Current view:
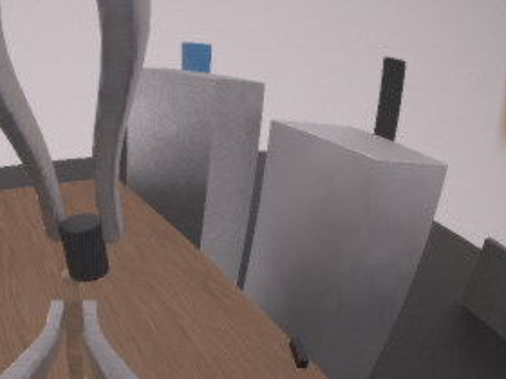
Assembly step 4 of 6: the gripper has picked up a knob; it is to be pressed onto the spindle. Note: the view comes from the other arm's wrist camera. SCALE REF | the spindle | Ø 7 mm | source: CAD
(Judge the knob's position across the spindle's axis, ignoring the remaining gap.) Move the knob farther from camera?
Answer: Yes
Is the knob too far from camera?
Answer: No
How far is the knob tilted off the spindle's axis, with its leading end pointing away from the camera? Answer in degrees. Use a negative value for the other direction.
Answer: 1.8
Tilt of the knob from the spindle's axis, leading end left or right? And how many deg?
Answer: right, 7.7°
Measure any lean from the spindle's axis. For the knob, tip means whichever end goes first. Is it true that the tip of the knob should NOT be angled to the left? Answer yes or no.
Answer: no
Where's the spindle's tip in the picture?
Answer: x=71, y=272
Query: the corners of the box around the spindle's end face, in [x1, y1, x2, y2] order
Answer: [61, 267, 80, 277]
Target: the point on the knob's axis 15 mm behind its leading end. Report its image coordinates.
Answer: x=82, y=233
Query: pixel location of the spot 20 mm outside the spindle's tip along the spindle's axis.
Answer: x=68, y=223
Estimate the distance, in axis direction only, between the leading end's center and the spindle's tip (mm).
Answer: 3.8 mm
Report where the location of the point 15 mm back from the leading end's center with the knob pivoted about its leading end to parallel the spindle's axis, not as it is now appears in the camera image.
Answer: x=88, y=232
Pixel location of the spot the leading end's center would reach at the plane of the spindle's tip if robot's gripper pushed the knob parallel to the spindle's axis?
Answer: x=89, y=280
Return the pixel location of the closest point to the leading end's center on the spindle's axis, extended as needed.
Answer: x=70, y=263
